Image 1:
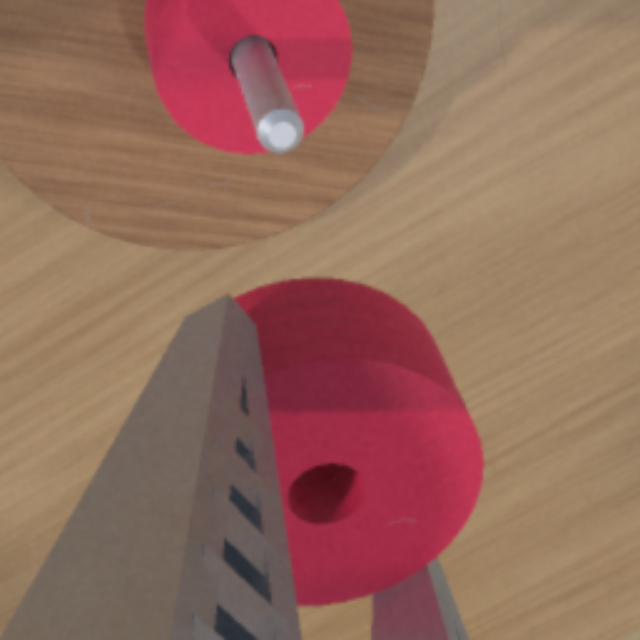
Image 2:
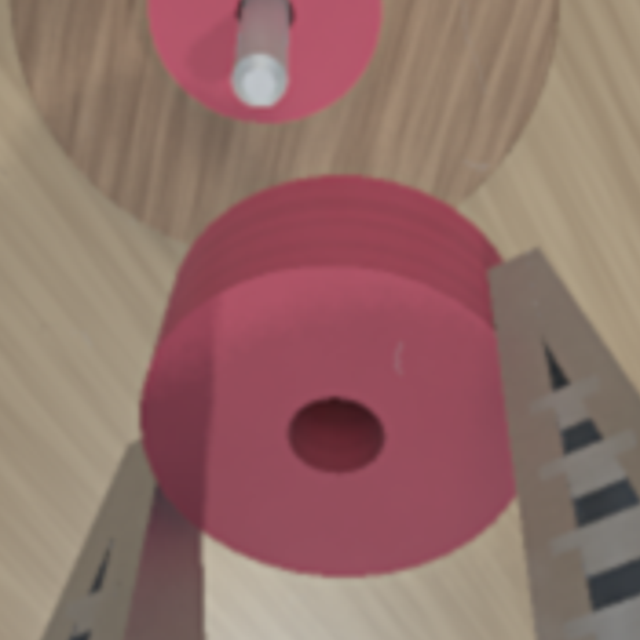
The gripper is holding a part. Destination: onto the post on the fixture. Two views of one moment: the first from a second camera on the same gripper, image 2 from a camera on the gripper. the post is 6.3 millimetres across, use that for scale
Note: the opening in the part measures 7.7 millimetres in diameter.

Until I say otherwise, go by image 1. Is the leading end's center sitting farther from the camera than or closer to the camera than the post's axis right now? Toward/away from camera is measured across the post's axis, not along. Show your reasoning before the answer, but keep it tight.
Image 1: leading end at (303, 404), post at (282, 135)
Image 2: leading end at (344, 331), post at (259, 84)
Let g be the gap along the axis, d the offset away from image 1's camera, and s the offset to the right in image 1
s ≈ -7.8 mm
In image 1 it looks 26.5 mm out along the axis: 0.46 g + 0.89 d + 0.05 s = 26.5
In image 2 it looks 20.5 mm out along the axis: 0.35 g - 0.35 d - 0.87 s = 20.5
Solving: g = 45.8 mm, d = 6.6 mm
Final answer: Farther
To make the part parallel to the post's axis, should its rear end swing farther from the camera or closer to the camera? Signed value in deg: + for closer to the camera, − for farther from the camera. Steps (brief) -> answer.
Leading end at (303, 404)
10 mm back along its center line: (318, 462)
If it were straight, that would be at (321, 467)
The difference has a component of 5.4 px closer to the camera
At about 7.1 px/mm, that's 5.4 / 7.1 = 0.8 mm
Its rear end leans asin(0.8 / 10) = 5° that way, so its leading end points farther from the camera
Final answer: -5
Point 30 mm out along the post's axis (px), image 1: (327, 253)
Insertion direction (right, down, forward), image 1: [-0.20, -0.65, 0.73]
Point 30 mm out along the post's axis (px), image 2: (249, 197)
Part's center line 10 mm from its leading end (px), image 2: (339, 399)
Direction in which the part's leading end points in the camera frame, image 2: [0.05, -0.57, 0.82]
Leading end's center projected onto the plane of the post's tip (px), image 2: (334, 130)
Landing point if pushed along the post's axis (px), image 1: (242, 197)
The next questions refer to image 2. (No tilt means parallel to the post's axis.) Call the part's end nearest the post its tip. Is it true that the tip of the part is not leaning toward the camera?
No
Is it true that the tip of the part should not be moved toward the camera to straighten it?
Yes
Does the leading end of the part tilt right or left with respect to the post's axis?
Right
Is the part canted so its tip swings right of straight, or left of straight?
Right
